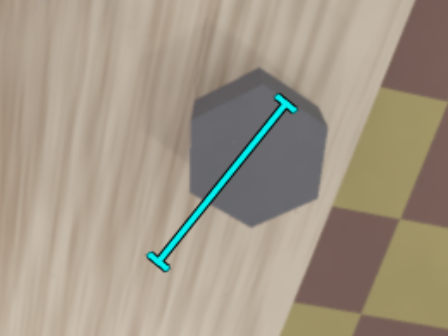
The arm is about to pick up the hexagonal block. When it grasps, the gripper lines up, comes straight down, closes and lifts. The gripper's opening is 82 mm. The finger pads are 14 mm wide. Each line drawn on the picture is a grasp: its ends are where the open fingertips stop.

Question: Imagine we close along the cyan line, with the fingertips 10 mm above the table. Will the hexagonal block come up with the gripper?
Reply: No
